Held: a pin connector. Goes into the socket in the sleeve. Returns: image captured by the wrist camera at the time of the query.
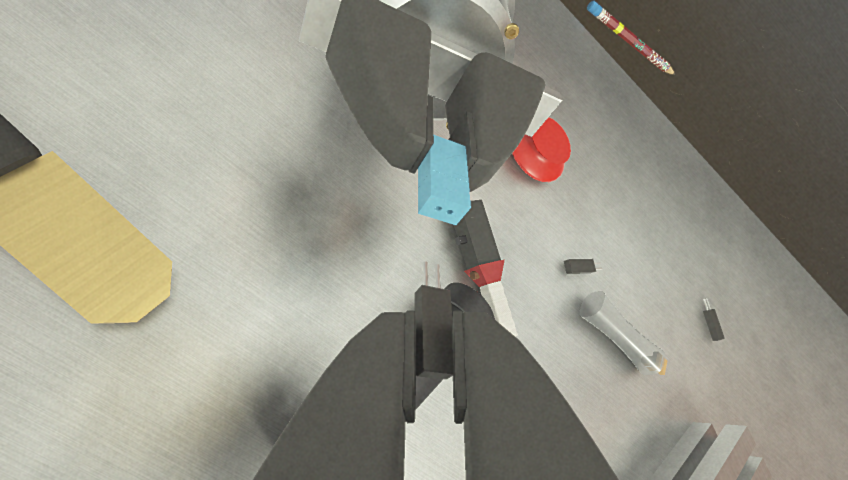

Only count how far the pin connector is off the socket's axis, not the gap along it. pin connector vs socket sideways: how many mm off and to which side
3.8 mm, left
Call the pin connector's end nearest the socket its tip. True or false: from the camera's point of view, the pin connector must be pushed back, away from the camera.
False
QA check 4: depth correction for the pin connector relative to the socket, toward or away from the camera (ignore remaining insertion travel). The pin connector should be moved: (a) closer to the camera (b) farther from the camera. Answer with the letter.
a
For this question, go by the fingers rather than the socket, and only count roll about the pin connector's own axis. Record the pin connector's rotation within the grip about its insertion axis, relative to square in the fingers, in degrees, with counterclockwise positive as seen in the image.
-25°
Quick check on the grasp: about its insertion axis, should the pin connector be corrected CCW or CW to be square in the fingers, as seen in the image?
CCW
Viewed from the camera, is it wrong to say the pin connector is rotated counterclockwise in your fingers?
Yes
